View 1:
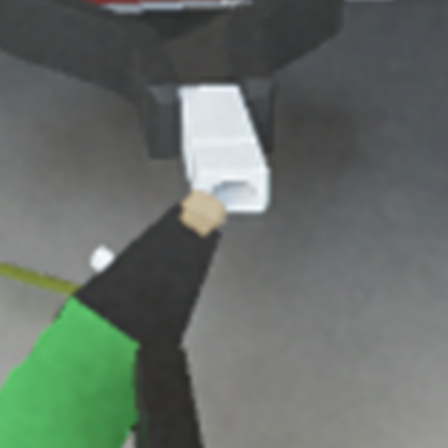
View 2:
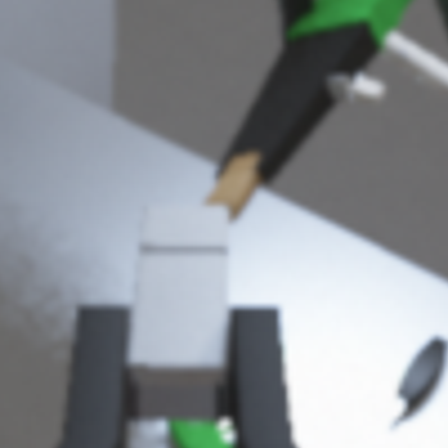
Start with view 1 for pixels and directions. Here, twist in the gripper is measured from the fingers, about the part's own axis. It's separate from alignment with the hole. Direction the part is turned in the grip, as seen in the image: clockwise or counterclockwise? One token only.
clockwise

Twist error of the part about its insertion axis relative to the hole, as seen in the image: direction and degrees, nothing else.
clockwise 27°

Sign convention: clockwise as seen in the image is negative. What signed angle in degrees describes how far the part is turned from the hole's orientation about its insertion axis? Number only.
-27

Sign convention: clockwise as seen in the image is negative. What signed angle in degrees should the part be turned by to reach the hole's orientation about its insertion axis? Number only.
27

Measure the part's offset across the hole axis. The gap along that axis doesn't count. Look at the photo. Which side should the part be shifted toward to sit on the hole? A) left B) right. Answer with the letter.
B

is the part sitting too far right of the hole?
no

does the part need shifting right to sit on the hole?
yes

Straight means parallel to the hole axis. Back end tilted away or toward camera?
toward

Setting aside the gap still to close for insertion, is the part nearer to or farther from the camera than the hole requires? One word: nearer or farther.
nearer

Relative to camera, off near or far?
Near

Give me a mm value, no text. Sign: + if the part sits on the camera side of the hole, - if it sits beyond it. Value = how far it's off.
1

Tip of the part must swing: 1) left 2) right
1

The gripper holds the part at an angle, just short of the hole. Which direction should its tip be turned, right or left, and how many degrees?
Left, 22 degrees

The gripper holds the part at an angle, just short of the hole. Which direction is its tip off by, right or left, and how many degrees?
Right, 22 degrees
